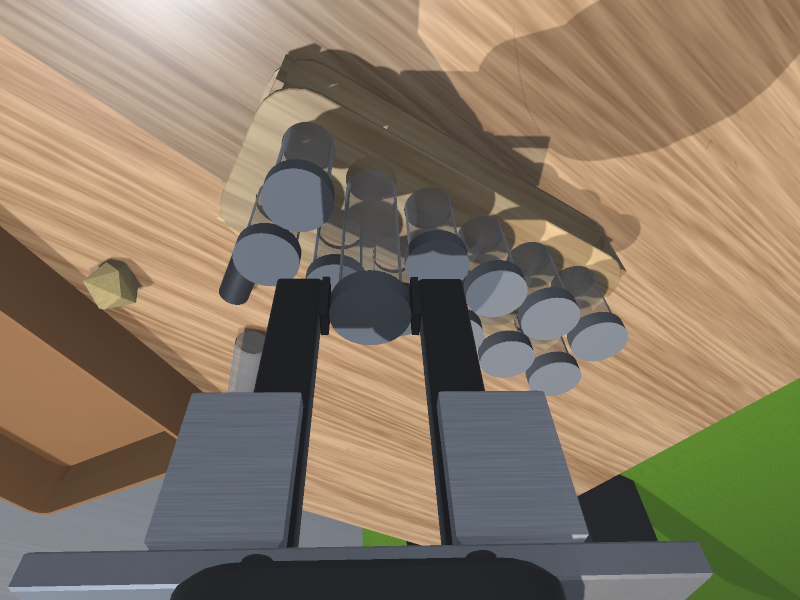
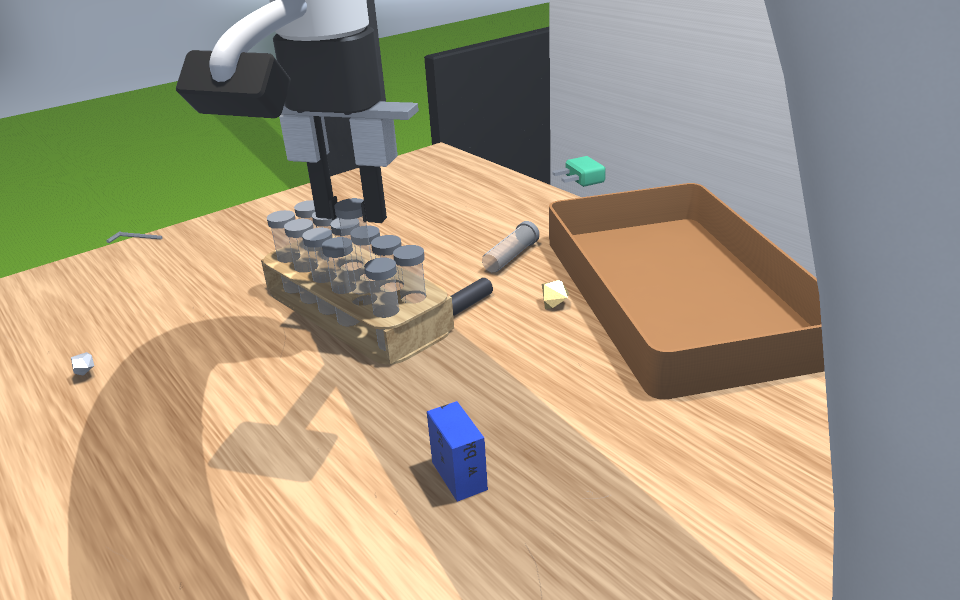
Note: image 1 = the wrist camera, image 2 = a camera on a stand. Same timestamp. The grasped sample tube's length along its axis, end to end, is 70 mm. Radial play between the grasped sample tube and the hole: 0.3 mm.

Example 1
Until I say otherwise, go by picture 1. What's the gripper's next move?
It's lined up and straight, so slide it straight in.
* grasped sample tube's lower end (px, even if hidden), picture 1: (371, 191)
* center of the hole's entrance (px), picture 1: (371, 179)
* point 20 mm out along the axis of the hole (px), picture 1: (371, 206)
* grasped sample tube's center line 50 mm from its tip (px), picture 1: (370, 272)
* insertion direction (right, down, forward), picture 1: [-0.03, -0.67, 0.74]
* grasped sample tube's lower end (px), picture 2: (362, 288)
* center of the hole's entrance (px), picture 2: (364, 298)
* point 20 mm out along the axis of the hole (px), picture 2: (361, 276)
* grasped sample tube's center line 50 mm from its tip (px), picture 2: (354, 229)
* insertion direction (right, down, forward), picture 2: [0.05, 0.86, 0.51]
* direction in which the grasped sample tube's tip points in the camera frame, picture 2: [0.05, 0.86, 0.51]
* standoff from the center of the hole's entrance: 0.9 cm
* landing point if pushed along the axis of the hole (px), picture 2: (364, 298)
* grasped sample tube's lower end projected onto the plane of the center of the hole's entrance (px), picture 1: (371, 179)
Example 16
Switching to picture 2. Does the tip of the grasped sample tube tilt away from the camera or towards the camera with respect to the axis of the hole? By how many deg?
0°
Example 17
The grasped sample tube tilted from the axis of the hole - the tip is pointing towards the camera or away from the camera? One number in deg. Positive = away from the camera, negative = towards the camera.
0
